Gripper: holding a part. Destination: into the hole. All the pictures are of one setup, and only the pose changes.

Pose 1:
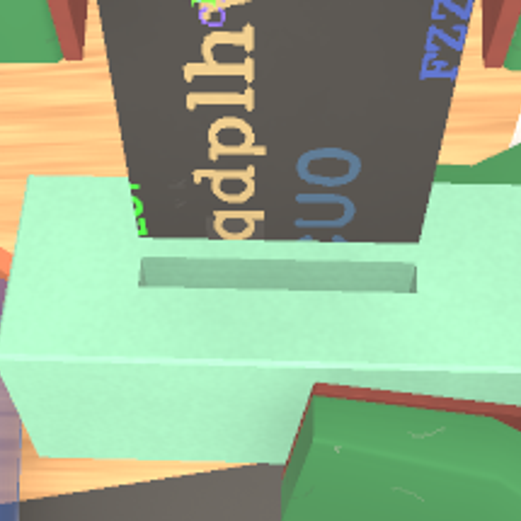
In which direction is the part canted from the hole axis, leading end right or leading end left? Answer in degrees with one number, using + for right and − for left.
0

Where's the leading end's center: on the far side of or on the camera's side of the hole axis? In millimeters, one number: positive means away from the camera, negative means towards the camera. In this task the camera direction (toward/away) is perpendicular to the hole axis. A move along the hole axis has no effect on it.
0.0

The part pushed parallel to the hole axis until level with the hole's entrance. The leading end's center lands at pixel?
(277, 274)

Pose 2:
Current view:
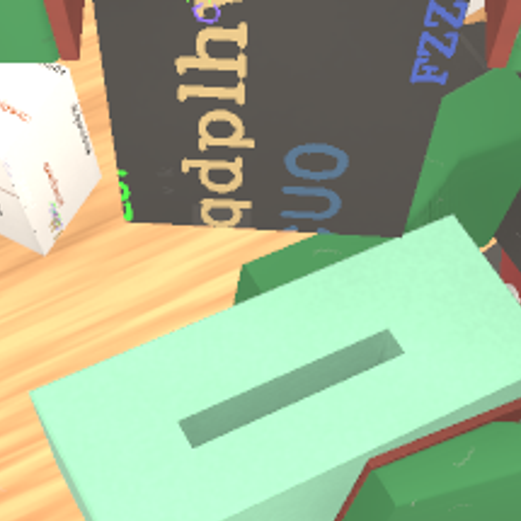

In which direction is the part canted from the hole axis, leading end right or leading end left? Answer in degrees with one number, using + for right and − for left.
0

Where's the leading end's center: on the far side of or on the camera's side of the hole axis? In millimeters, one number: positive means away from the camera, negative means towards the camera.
+4.8

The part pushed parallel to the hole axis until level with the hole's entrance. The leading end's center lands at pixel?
(255, 343)

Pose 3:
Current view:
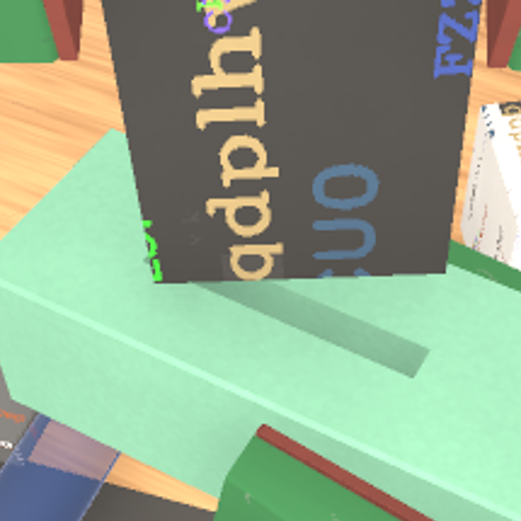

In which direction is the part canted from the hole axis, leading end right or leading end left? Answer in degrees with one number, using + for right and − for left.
+7

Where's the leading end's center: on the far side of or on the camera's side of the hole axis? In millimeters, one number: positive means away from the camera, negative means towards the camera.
+2.1

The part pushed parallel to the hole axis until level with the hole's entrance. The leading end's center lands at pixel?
(296, 287)

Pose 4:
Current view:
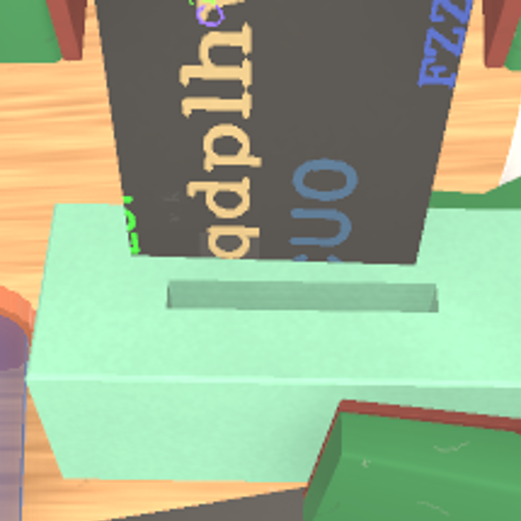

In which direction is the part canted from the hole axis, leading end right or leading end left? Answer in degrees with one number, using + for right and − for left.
0

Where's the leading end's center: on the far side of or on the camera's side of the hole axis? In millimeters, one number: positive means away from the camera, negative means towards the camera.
-2.4

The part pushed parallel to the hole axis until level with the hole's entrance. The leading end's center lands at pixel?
(271, 314)

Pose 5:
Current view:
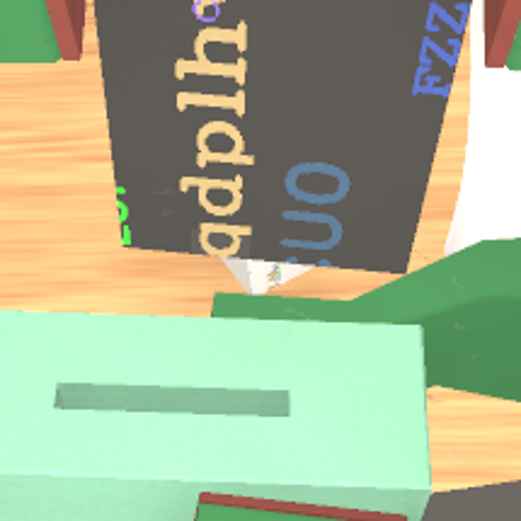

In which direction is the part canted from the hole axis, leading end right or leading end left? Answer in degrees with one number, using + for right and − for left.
-2

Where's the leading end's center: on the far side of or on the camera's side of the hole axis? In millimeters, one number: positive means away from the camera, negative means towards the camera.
-1.7

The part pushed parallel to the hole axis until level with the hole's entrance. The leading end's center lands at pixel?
(260, 408)

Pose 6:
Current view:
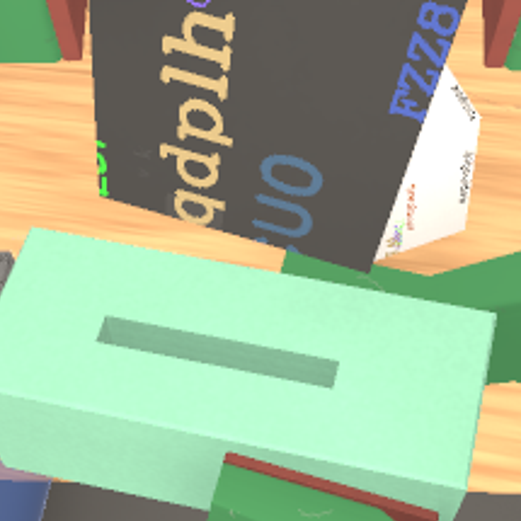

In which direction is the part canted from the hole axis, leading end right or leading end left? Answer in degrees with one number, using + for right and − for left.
-8

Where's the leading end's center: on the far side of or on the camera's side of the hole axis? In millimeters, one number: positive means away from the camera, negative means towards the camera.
+0.1

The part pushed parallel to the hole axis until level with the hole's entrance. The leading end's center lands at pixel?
(241, 349)

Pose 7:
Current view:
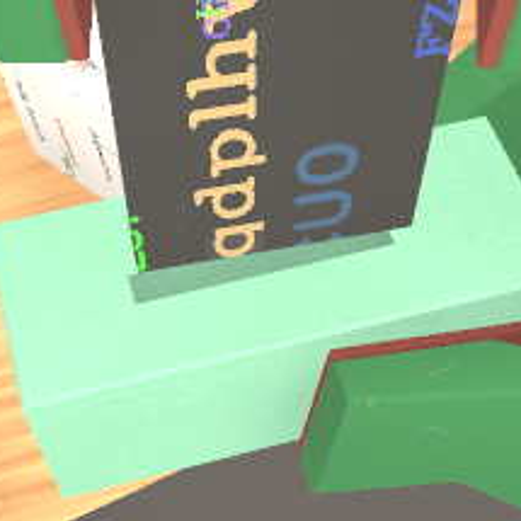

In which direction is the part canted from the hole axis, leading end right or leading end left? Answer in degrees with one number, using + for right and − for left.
-1

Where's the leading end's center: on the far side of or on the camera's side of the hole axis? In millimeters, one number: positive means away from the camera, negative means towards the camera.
-4.2

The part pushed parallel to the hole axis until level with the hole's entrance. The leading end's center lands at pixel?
(273, 295)
